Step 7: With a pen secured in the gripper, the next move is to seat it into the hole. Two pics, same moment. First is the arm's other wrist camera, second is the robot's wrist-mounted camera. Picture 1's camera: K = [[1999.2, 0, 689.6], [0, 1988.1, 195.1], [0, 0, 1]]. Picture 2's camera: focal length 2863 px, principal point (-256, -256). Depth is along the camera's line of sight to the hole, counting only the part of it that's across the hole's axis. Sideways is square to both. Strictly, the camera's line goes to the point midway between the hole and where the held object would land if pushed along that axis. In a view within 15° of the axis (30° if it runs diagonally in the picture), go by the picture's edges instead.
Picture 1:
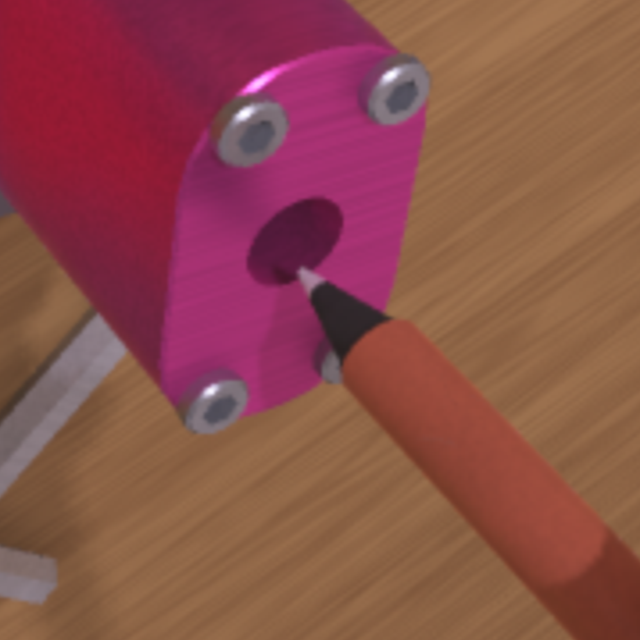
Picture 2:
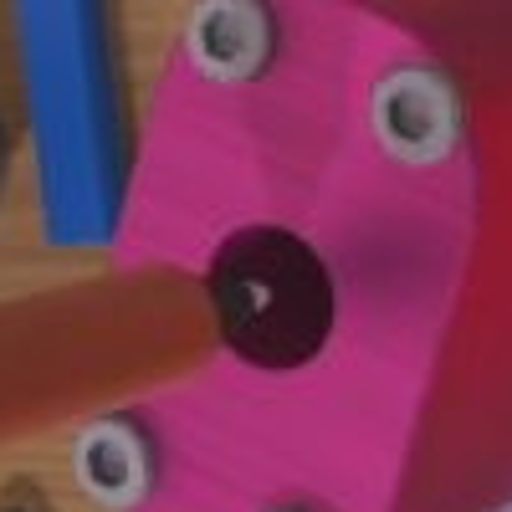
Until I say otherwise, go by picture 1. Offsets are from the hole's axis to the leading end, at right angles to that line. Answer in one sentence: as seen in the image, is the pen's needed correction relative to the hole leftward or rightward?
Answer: Its needed correction is rightward.
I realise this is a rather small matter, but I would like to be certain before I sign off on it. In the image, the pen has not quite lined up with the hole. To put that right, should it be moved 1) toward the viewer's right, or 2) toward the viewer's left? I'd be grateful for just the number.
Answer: 1
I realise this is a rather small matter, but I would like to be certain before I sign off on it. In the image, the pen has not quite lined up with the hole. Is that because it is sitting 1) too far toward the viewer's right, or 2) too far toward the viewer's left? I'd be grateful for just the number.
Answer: 2
